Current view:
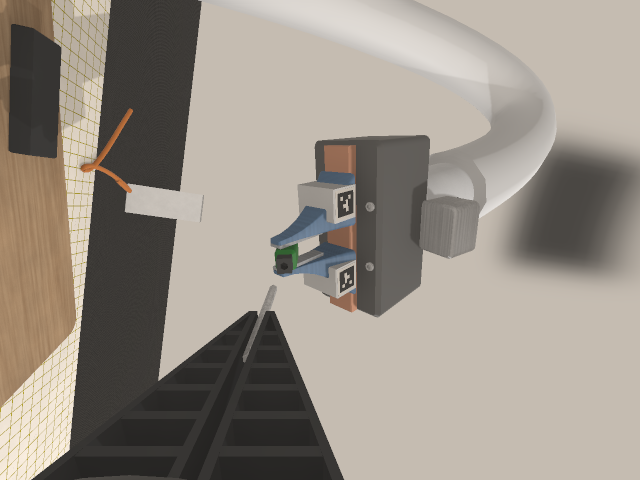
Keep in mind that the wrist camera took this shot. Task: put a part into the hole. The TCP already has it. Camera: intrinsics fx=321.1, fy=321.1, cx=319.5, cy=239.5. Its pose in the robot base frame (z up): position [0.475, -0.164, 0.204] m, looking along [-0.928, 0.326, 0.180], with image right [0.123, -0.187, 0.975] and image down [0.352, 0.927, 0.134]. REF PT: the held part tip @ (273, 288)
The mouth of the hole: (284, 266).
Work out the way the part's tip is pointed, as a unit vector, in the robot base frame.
[-0.99, 0.09, 0.14]

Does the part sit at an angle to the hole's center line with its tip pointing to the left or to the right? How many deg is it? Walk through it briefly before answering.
Tip at (273, 288)
20 mm back along its center line: (265, 309)
If it were straight, that would be at (266, 314)
The difference has a component of 1.4 px to the left
At about 2.77 px/mm, that's 1.4 / 2.77 = 0.5 mm
Its back end leans asin(0.5 / 20) = 1° that way, so its tip points to the right
Final answer: Right, 1°

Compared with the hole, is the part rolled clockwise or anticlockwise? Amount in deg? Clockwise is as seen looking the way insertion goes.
Hard to tell from this view: probably between 15° clockwise and 19° anticlockwise. A closer look or another angle would help.

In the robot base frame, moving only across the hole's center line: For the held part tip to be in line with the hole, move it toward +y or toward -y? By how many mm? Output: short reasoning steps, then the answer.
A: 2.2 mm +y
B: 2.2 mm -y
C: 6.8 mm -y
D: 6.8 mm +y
Move to the right ≈ 1.9 mm, along [0.12, 0.09, 0.99]
Move away from the viewer ≈ -7.0 mm, along [-0.01, 1.00, -0.09]
y: 1.9 × 0.09 + -7.0 × 1.0 = -6.8 mm
Final answer: C

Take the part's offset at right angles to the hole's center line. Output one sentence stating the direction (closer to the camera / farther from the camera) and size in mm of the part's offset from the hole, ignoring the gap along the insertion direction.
The part is 7.0 mm farther from the camera.

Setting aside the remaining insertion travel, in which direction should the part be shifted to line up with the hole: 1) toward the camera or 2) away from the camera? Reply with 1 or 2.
1

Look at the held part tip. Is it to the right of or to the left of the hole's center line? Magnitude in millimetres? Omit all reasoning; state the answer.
Left, 1.9 mm

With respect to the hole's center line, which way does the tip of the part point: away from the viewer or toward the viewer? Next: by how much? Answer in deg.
Away, 5°

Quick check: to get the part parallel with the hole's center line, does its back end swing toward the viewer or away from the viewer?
Away

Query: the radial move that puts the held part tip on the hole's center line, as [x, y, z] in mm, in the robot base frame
[0.3, -6.8, 2.5]

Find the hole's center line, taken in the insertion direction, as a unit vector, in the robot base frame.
[-0.99, 0.00, 0.12]

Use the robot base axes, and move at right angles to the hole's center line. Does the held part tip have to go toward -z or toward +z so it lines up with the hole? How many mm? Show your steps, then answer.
Move to the right ≈ 1.9 mm, along [0.12, 0.09, 0.99]
Move away from the viewer ≈ -7.0 mm, along [-0.01, 1.00, -0.09]
z: 1.9 × 0.99 + -7.0 × -0.09 = 2.5 mm
Final answer: +z, 2.5 mm

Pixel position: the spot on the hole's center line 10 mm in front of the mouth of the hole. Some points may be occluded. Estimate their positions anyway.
(281, 276)

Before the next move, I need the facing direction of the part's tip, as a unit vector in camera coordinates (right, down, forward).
[0.00, -0.24, 0.97]

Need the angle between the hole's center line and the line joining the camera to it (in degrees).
25°

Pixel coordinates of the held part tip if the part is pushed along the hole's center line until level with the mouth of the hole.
(276, 278)
